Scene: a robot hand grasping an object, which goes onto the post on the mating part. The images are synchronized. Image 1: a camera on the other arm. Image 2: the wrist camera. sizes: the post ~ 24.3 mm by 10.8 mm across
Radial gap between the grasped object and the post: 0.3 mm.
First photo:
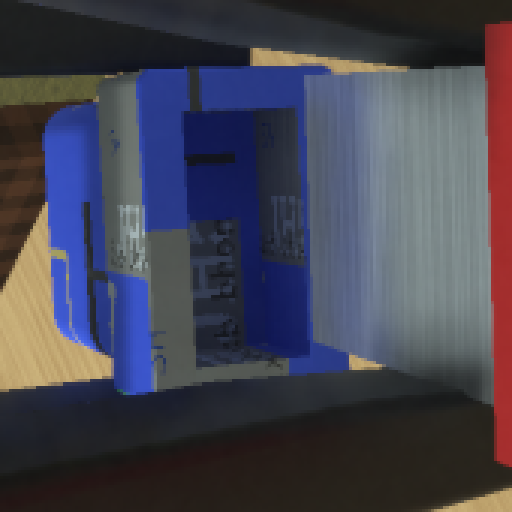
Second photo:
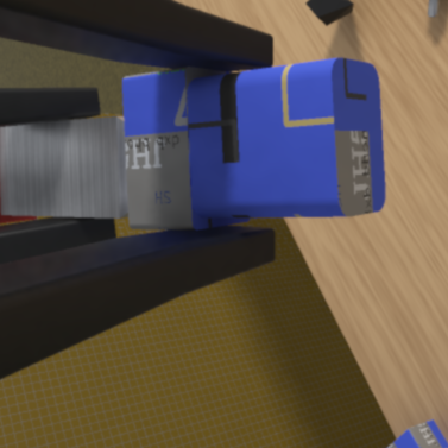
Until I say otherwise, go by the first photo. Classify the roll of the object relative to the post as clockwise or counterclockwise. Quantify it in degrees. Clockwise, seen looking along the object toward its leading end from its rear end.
1 deg clockwise
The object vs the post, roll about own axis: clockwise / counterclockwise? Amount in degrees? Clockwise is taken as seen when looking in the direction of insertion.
1 deg clockwise
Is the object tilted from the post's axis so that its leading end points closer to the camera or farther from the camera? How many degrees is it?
0 deg
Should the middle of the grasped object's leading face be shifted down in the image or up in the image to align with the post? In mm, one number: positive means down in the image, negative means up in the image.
-4.8
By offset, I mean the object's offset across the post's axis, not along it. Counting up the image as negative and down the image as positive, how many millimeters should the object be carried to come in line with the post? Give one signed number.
-4.8 mm
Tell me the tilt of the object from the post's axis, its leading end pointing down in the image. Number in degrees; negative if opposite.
-1
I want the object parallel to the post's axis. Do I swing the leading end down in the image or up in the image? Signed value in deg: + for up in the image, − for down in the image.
-1
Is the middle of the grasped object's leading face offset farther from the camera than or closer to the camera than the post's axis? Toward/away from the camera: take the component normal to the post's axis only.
Closer
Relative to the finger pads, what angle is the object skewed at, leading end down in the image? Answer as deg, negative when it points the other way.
-3
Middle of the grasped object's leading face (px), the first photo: (247, 236)
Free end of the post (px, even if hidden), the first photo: (358, 205)
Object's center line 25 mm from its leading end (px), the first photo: (184, 228)
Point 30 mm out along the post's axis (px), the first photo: (266, 192)
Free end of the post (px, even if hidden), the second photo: (140, 166)
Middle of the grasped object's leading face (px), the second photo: (156, 152)
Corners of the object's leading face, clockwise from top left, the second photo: (120, 75), (182, 82), (189, 221), (128, 230)
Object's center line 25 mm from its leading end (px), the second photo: (245, 145)
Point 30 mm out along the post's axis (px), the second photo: (239, 163)
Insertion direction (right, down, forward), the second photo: [-0.85, 0.03, 0.53]
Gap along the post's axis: 12.4 mm
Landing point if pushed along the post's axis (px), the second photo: (118, 153)
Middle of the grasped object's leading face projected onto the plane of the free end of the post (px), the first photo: (284, 244)
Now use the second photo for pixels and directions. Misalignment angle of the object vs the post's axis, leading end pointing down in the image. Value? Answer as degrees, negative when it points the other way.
2
